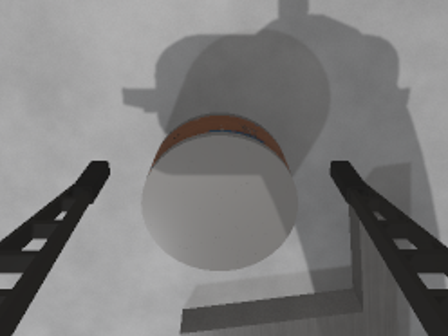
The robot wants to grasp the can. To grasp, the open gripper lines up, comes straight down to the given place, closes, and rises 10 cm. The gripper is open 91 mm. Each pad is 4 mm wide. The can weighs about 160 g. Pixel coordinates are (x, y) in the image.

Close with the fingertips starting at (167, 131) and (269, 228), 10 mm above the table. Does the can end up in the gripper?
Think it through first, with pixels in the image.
Way in: clear.
The fingers overlap it by 25 mm from their tips.
Width at the pads: 84 mm
Once gripped, the pads press on it head-on.
Weight: about 160 g
Center of mass: (219, 190), 1 mm horizontally from the middle of where it's gripped
The pads can hold that.
Answer: Yes.
